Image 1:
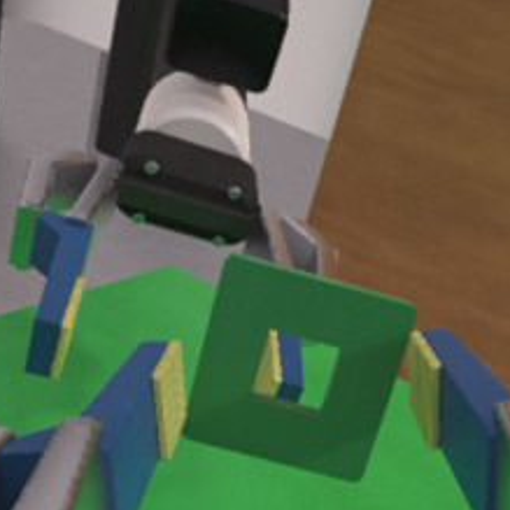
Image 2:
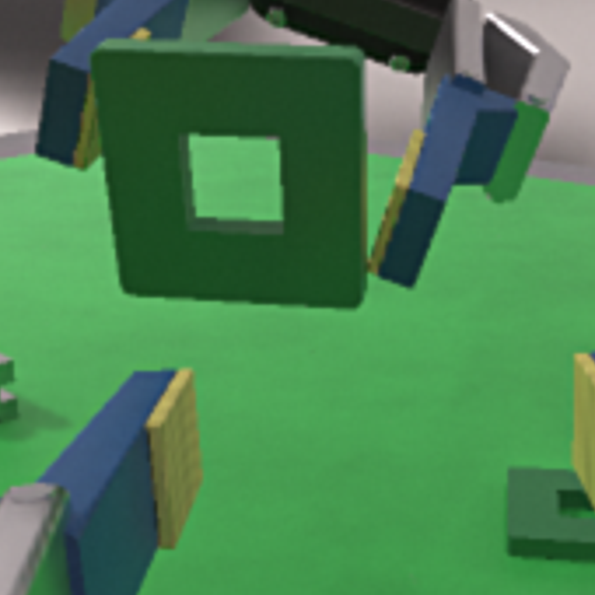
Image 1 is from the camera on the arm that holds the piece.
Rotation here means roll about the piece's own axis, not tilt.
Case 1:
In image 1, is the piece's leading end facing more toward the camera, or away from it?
Away
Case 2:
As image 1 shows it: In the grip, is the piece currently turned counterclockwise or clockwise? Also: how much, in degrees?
Clockwise, 18°
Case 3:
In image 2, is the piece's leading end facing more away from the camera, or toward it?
Toward
